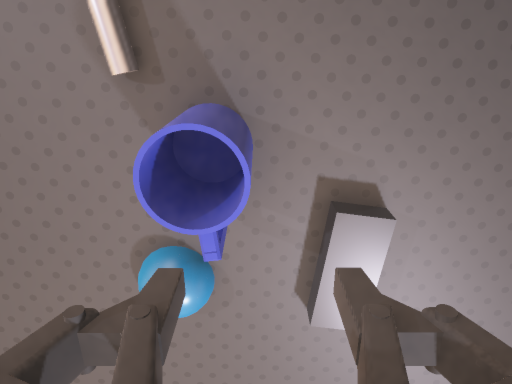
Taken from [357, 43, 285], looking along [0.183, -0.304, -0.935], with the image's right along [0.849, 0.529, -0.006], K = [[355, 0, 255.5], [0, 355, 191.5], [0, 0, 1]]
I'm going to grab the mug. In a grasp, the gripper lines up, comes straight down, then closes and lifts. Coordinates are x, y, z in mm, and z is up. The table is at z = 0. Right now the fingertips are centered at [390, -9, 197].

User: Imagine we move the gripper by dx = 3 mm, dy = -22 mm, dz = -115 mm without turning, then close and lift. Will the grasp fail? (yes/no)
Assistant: no
